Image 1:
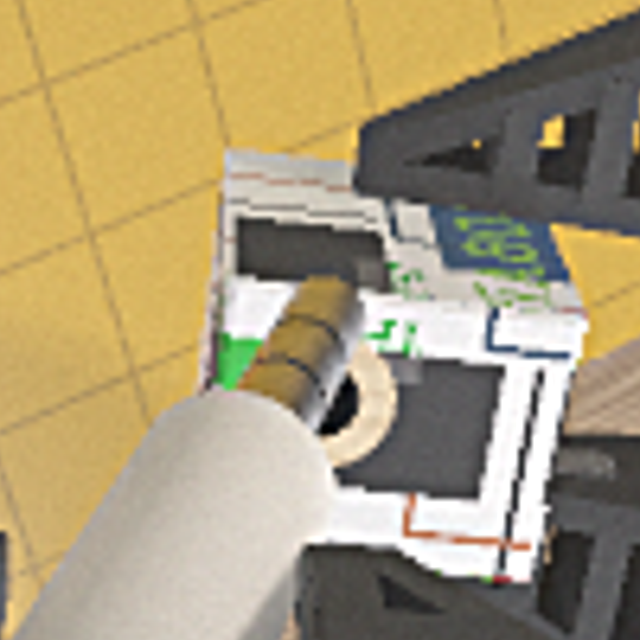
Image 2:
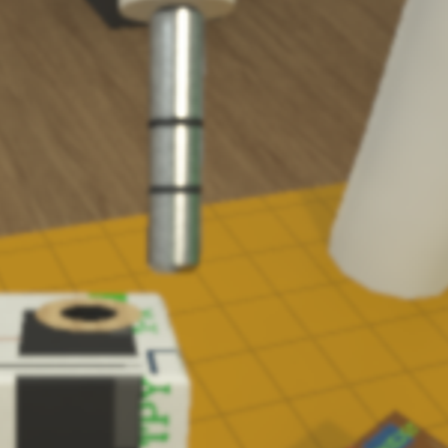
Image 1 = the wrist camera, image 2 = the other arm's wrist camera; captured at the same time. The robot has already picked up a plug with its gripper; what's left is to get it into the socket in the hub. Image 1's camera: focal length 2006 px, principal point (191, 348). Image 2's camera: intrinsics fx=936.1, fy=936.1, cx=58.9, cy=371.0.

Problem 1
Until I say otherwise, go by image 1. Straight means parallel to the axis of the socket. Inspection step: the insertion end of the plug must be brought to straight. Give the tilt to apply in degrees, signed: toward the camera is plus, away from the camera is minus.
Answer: 3°
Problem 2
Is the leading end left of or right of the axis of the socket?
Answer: right
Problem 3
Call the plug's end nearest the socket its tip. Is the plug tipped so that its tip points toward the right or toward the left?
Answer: Its tip points toward the right.
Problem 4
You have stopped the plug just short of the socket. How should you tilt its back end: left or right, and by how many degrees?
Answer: Right, 14°
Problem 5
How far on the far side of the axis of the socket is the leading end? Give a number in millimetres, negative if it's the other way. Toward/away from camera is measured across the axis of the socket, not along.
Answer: -9.8
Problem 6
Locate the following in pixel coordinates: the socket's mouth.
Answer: (317, 399)
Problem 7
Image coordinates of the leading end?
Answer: (328, 311)
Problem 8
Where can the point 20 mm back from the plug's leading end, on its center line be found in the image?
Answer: (270, 418)
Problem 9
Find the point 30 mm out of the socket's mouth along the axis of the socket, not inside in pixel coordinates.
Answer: (338, 595)
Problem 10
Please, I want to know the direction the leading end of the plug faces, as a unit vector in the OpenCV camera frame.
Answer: [0.26, -0.38, 0.89]
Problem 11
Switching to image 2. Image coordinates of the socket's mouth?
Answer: (88, 313)
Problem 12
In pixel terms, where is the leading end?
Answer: (173, 272)
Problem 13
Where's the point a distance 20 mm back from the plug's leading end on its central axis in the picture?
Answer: (175, 99)
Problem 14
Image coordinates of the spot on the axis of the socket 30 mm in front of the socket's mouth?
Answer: (92, 48)
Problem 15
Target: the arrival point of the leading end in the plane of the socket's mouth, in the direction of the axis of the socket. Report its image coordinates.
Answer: (171, 311)
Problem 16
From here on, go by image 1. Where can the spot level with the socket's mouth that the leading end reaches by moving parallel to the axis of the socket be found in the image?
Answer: (325, 286)
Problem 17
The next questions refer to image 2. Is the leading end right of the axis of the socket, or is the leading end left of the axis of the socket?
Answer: right
